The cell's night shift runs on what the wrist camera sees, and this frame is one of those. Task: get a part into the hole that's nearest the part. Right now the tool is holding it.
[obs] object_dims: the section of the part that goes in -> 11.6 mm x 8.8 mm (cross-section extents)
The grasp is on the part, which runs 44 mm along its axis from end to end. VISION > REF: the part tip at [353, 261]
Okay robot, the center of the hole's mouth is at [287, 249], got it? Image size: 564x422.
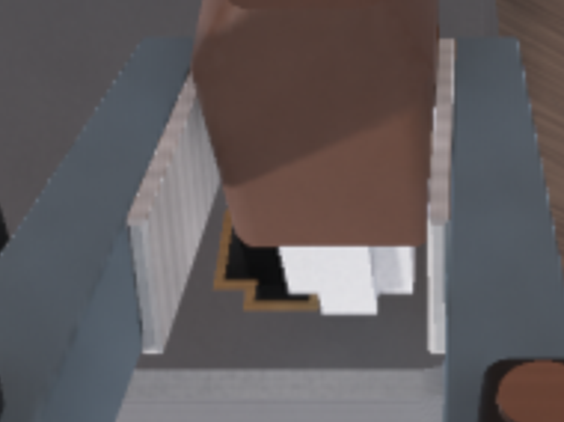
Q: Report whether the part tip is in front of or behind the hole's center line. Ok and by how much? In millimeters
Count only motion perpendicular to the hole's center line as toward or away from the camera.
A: in front, 6.8 mm

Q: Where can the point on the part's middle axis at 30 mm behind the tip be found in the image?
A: [326, 75]

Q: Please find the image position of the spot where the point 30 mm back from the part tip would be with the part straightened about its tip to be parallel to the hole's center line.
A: [326, 75]

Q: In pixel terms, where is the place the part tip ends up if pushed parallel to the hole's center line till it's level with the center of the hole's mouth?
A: [358, 294]
